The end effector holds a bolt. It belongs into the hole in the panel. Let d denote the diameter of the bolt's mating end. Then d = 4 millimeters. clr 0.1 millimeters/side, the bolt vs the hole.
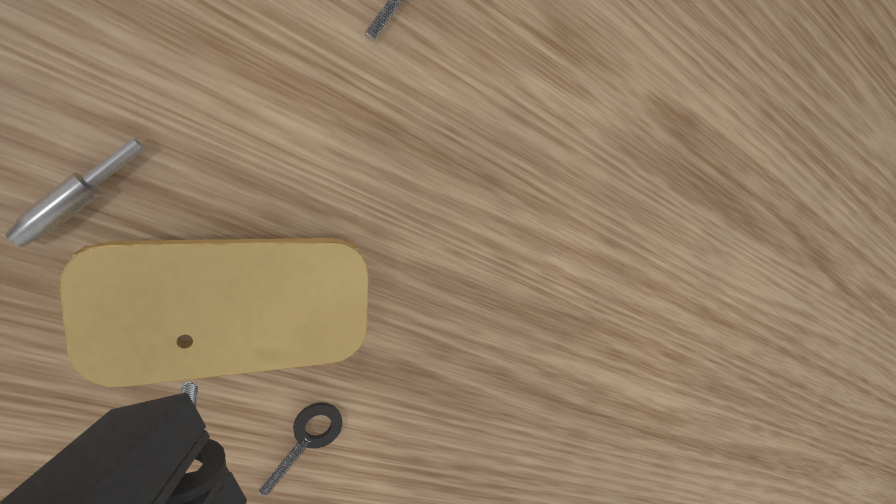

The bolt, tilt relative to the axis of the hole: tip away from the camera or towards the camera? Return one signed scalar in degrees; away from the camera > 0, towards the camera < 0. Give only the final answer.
-3
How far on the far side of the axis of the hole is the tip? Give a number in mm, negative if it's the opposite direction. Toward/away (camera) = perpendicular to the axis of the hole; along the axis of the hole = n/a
3.2
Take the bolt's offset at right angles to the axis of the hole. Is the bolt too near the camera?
No
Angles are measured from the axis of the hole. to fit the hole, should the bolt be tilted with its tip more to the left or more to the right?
right
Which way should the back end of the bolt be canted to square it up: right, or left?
It should be canted left.
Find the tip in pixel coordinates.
[189, 388]
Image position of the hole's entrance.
[184, 341]
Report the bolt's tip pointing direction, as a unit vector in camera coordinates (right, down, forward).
[-0.39, -0.28, 0.88]
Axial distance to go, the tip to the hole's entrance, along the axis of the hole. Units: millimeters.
21.3 mm
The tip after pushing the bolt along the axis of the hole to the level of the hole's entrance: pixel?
[197, 354]
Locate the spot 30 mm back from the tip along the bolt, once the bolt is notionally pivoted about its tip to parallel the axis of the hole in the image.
[173, 460]
